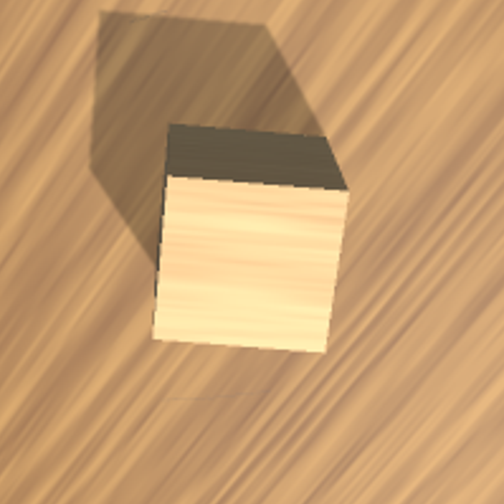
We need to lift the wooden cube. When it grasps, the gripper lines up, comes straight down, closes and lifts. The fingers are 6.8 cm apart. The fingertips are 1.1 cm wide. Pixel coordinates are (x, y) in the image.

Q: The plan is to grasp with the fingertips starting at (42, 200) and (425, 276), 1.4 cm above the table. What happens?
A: It's held firmly, and lifts cleanly.
